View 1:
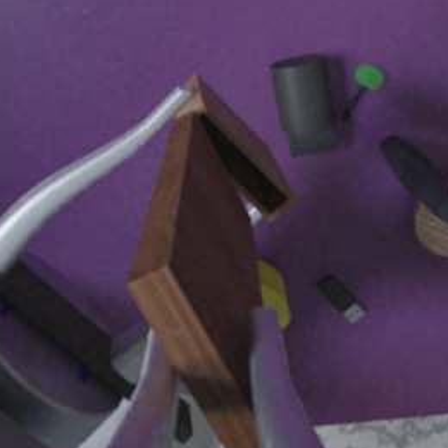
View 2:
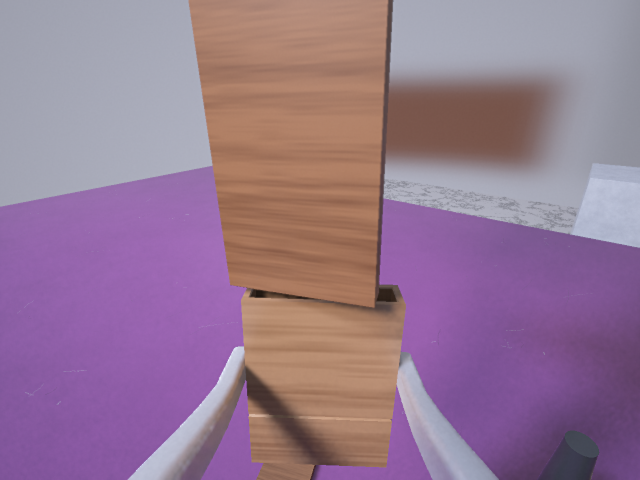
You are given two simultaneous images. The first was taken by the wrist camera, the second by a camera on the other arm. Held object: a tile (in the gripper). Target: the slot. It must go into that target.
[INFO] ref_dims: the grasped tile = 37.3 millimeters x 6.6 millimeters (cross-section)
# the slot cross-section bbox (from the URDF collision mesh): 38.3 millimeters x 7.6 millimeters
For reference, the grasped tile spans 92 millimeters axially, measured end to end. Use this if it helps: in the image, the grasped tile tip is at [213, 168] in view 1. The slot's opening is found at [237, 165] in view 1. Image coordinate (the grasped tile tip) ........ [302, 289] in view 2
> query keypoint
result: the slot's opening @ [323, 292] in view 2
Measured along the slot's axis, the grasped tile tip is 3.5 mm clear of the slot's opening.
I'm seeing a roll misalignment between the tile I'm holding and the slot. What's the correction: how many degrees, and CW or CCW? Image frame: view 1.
17° CCW
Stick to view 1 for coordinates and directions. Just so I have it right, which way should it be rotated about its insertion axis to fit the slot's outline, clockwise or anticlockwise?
Anticlockwise
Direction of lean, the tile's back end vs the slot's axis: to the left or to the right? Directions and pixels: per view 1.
Left
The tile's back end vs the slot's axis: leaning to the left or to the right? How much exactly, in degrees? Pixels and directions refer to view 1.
Left, 4°
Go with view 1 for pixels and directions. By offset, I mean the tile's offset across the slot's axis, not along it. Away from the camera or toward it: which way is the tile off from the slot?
toward
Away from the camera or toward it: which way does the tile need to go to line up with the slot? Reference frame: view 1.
away
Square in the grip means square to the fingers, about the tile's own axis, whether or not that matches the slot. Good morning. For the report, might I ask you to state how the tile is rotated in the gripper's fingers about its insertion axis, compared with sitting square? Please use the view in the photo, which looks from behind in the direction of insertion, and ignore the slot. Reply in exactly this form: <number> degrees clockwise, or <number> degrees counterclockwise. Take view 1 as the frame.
27 degrees counterclockwise
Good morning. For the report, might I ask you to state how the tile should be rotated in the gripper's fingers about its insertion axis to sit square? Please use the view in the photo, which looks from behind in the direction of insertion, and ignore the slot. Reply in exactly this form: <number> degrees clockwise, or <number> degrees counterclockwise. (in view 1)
27 degrees clockwise
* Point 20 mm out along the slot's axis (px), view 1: [245, 189]
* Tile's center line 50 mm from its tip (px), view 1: [211, 247]
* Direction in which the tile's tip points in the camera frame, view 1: [0.02, -0.22, 0.98]
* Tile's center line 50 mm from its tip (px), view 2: [290, 65]
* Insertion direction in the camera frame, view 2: [-0.02, 0.94, 0.34]
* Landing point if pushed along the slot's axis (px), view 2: [302, 301]
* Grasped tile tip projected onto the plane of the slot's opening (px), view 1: [212, 165]
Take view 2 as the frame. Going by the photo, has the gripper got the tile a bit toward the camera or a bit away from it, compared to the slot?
A bit toward the camera, 5.2 mm.
